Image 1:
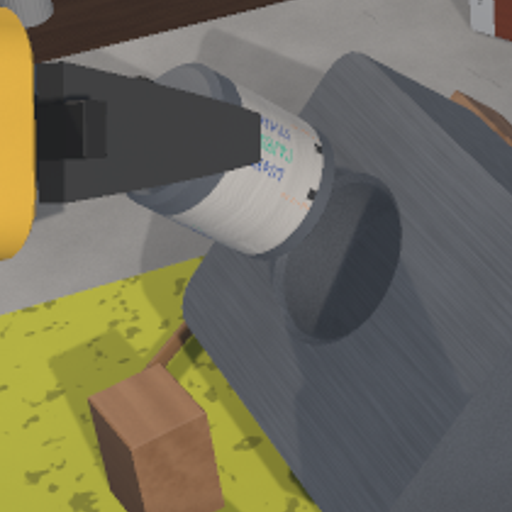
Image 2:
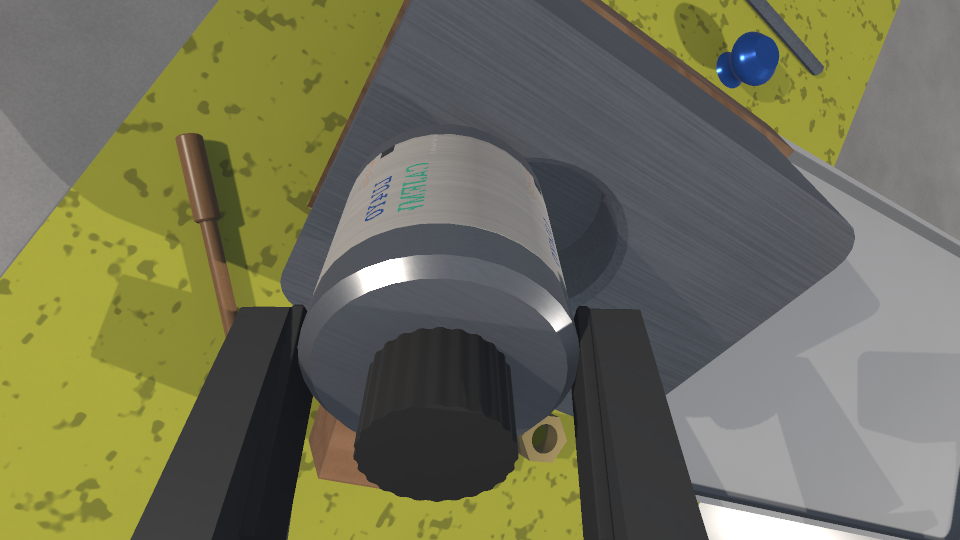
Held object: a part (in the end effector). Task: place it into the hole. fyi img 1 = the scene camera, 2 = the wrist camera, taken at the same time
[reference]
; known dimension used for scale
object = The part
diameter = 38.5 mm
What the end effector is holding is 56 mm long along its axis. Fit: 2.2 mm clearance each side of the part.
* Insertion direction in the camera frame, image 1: [0.72, 0.26, 0.64]
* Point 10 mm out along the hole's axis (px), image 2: [529, 277]
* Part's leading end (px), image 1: [286, 194]
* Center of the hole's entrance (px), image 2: [526, 249]
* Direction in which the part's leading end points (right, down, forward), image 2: [-0.03, -0.60, 0.80]

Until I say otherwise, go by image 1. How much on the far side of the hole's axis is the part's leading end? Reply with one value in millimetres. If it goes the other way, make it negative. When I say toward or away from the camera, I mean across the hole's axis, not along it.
20.3

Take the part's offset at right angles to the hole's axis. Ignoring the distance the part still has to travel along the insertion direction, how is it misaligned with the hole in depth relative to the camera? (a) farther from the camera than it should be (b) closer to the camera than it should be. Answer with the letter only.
a

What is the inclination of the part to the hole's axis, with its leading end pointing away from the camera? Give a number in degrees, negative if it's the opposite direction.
1
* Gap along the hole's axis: 7.2 mm

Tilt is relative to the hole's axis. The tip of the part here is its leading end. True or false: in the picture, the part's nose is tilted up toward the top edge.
False

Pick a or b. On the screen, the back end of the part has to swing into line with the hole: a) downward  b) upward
a
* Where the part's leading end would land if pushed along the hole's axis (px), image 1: [305, 203]
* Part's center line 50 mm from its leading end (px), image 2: [438, 413]
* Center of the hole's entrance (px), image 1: [335, 258]
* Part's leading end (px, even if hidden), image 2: [448, 211]
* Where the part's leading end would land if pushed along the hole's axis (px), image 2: [449, 193]
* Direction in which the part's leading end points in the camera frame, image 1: [0.69, 0.31, 0.66]

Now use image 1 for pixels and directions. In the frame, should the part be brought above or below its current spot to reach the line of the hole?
Below
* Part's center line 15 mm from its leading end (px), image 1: [246, 173]
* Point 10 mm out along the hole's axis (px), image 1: [308, 246]

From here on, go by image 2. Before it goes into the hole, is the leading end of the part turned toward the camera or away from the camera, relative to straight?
away

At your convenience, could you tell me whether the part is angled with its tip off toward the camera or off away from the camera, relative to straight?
Away
